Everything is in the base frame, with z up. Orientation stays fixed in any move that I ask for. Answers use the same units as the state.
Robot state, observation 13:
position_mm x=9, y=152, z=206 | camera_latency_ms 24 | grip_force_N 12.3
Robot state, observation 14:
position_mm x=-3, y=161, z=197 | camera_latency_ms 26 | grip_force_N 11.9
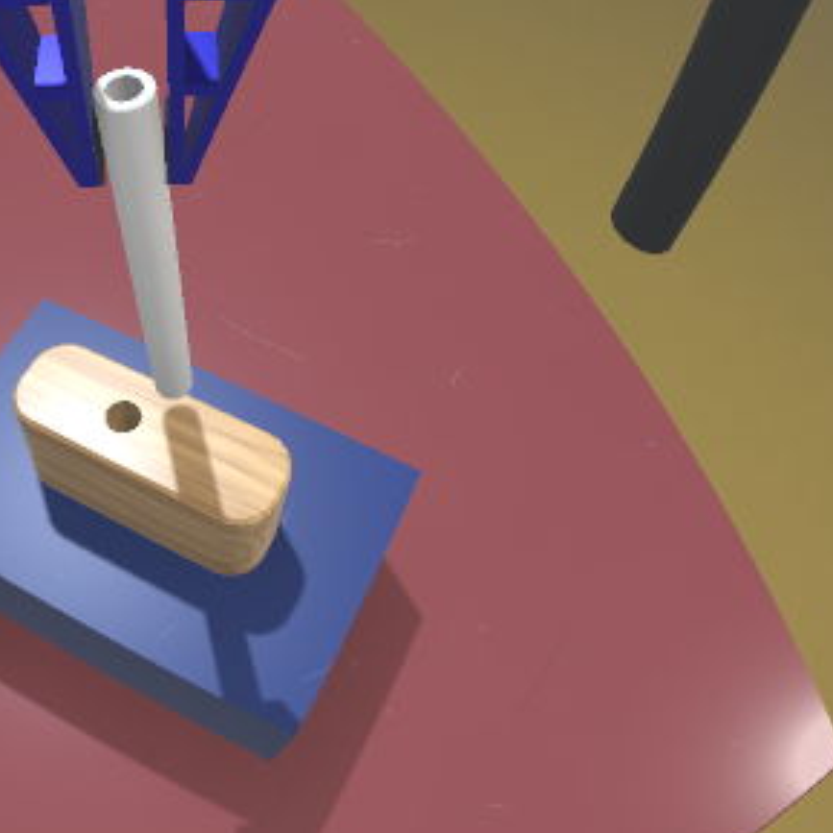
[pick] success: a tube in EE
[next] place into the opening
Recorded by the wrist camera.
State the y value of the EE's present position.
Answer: 161 mm
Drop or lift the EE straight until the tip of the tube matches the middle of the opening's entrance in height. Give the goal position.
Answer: x=-3, y=161, z=186
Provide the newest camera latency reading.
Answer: 26 ms
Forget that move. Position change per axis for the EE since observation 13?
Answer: x=-12, y=9, z=-9
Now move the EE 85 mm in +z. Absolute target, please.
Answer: x=-3, y=161, z=282
